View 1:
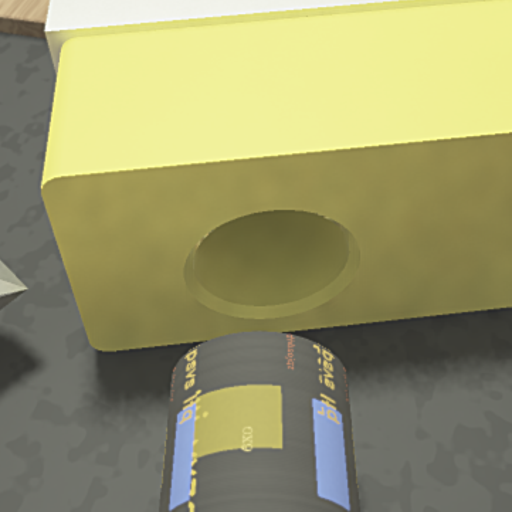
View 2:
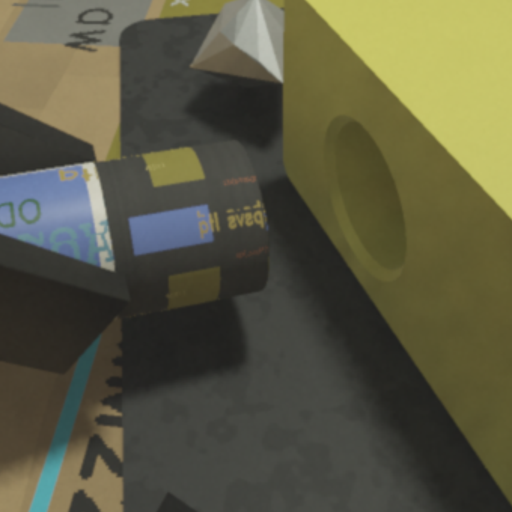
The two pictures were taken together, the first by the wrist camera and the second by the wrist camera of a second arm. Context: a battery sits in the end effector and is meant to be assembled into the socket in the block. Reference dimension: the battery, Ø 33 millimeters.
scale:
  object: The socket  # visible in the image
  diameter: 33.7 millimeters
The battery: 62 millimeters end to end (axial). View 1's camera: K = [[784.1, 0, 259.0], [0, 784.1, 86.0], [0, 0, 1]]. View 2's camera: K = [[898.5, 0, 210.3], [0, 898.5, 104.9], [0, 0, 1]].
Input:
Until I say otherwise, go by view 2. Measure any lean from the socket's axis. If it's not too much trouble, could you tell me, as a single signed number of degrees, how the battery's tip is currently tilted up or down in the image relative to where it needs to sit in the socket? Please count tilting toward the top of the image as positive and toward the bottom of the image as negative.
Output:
-6.2°

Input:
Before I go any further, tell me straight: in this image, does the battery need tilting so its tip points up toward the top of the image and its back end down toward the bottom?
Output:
Yes

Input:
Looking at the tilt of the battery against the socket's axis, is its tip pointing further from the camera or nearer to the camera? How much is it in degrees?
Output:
nearer, 1.9°

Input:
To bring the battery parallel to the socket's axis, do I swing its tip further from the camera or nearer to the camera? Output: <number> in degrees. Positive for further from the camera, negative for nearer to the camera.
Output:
+1.9

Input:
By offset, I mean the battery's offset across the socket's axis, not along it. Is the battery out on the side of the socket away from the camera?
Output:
Yes

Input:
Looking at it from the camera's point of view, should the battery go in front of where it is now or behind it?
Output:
front

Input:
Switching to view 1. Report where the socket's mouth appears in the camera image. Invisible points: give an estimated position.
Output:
(272, 268)

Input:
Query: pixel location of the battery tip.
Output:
(259, 381)

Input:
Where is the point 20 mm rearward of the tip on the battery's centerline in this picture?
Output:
(259, 490)

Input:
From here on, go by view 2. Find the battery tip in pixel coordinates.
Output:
(247, 214)

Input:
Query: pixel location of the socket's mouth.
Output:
(361, 198)

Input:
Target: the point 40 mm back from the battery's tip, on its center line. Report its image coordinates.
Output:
(63, 247)

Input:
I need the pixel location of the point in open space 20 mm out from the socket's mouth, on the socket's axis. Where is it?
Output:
(278, 223)

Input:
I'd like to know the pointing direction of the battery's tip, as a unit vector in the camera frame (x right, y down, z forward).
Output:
[0.97, -0.14, 0.21]

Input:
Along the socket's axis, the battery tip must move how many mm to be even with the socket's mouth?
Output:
24.9 mm

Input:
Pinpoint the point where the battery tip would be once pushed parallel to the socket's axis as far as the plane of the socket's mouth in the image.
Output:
(350, 184)

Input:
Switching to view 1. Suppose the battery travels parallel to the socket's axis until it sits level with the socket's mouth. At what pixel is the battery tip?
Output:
(247, 272)

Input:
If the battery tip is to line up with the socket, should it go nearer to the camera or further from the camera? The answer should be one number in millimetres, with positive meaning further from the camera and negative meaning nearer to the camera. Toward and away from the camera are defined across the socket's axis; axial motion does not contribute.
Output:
-0.3

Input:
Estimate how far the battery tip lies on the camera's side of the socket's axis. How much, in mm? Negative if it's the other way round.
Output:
-0.3

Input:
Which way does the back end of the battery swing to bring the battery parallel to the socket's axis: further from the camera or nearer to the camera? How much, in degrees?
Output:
further, 3.2°

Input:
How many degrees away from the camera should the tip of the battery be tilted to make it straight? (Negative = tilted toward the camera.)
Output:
-3.2°
